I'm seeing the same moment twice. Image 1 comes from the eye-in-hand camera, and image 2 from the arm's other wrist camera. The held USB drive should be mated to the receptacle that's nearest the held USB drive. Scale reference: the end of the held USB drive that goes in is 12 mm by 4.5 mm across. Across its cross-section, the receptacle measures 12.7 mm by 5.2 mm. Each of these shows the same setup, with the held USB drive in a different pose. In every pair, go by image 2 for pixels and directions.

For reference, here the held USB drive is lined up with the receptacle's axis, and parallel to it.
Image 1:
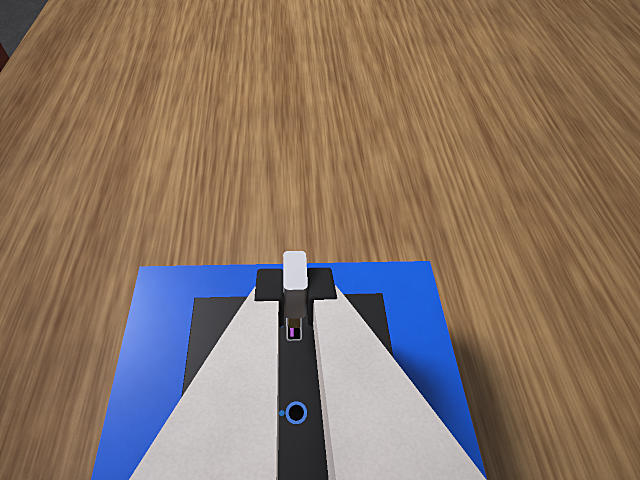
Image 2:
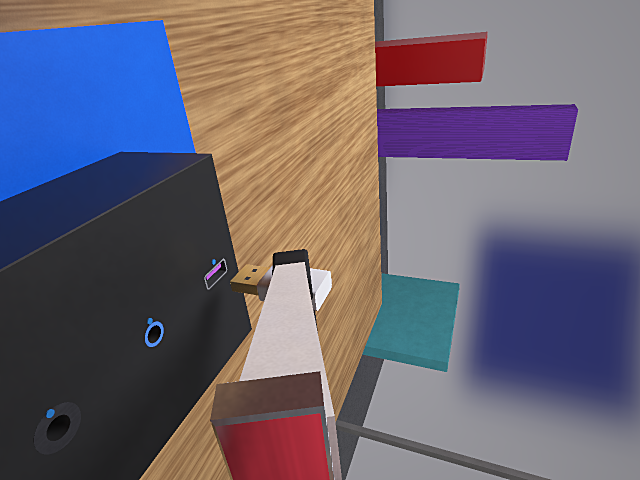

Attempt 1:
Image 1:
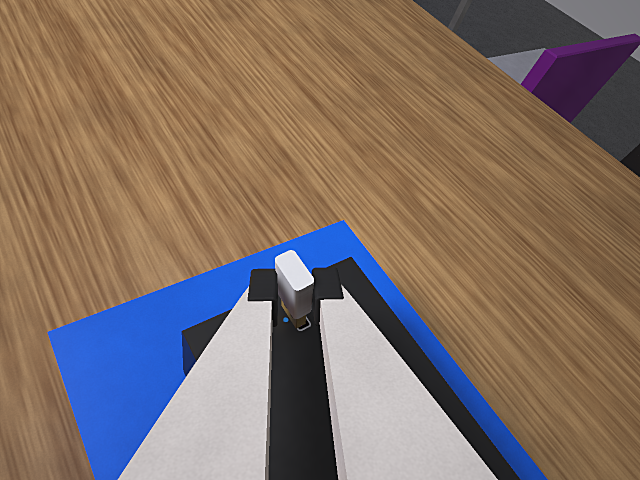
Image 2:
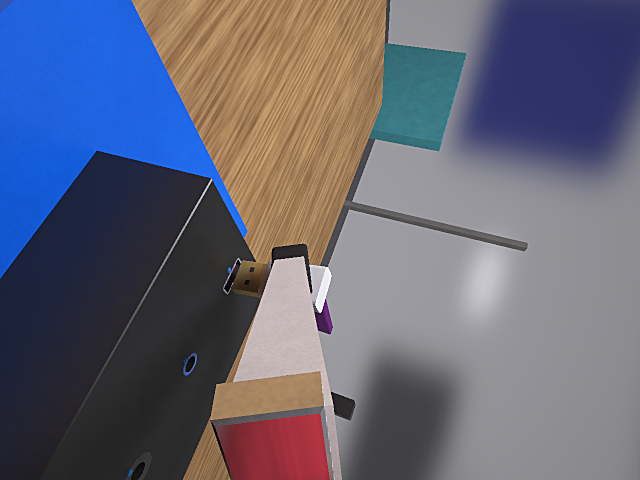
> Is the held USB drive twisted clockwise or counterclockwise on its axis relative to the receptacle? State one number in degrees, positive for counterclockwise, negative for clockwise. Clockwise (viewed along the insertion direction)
-1
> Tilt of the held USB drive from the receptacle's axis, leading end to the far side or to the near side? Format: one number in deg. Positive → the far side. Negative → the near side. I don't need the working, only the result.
8
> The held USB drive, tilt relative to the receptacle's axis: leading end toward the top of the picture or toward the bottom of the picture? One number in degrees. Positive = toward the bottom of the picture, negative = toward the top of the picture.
7
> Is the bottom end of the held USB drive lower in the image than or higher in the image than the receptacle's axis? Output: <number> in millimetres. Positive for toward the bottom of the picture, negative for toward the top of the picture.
-0.4
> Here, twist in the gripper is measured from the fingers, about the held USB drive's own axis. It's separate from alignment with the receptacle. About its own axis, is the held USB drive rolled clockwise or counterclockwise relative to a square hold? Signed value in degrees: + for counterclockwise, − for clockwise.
29
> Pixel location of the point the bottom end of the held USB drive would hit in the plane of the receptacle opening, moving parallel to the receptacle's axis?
(230, 274)

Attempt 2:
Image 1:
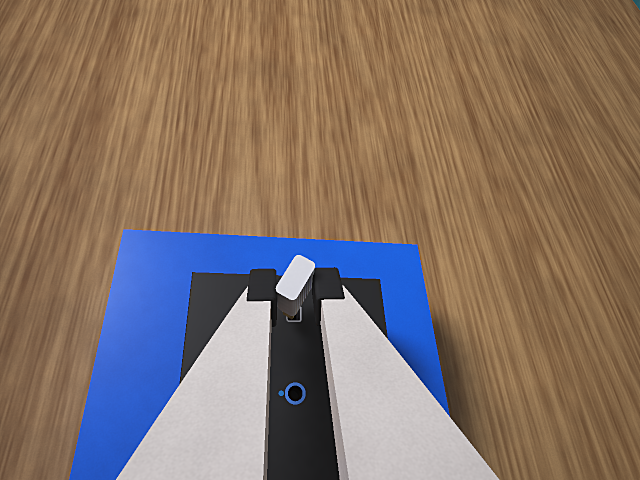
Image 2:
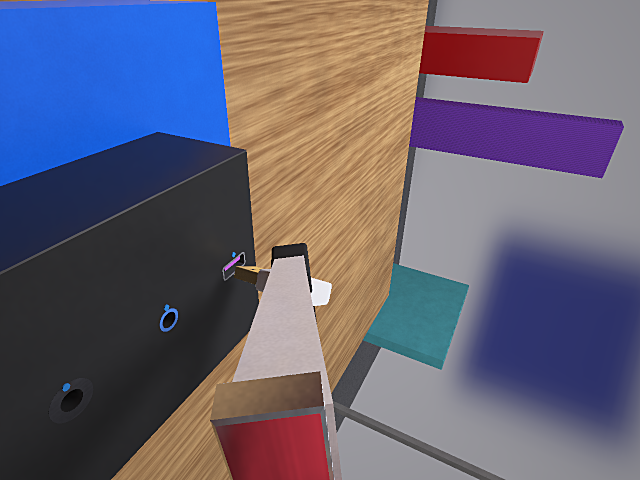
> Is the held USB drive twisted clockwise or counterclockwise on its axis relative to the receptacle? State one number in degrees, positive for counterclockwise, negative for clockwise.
-31
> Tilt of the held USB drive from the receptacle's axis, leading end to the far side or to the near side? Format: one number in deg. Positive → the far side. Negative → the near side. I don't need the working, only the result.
9
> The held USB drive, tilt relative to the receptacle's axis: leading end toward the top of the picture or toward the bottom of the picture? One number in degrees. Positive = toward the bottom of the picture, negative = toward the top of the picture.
2
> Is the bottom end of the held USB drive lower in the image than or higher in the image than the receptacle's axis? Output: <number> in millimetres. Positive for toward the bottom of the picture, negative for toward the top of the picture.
0.8
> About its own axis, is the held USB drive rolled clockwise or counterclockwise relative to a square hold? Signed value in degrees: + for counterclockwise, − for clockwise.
-32
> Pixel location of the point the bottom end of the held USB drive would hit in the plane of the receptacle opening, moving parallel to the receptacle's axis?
(231, 267)

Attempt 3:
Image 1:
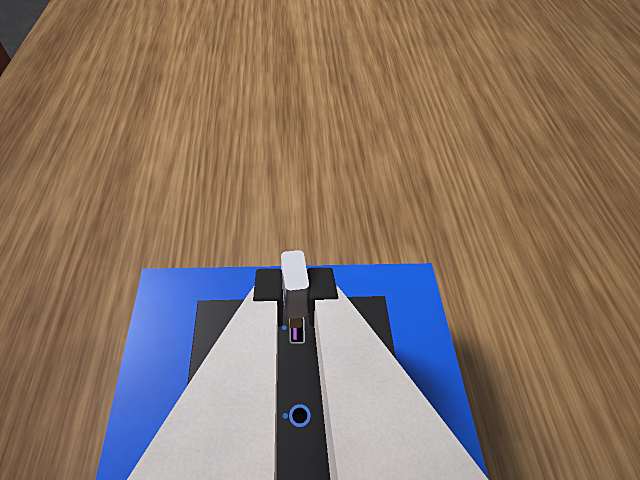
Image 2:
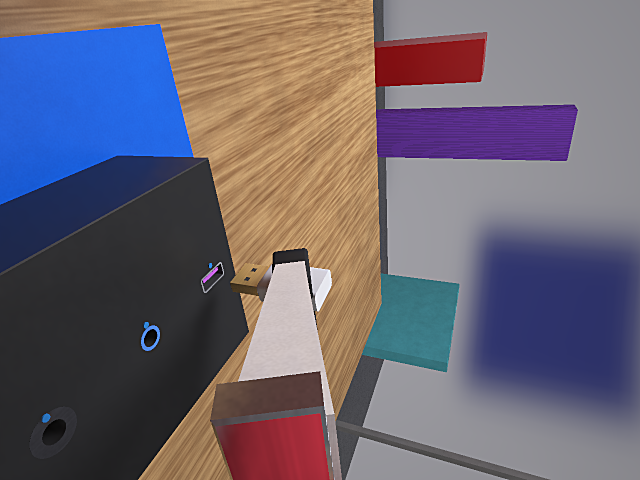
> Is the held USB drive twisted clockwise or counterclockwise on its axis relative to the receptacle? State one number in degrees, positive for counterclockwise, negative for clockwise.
6
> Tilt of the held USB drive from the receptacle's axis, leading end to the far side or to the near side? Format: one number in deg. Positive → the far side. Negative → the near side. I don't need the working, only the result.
0
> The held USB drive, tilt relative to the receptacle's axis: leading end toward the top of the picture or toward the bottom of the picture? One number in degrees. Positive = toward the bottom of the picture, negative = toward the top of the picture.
0
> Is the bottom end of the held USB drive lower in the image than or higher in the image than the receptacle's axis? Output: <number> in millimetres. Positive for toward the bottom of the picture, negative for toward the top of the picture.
-1.6
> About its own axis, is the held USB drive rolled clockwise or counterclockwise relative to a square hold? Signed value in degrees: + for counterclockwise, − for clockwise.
6
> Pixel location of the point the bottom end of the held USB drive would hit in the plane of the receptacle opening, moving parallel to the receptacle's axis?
(213, 273)
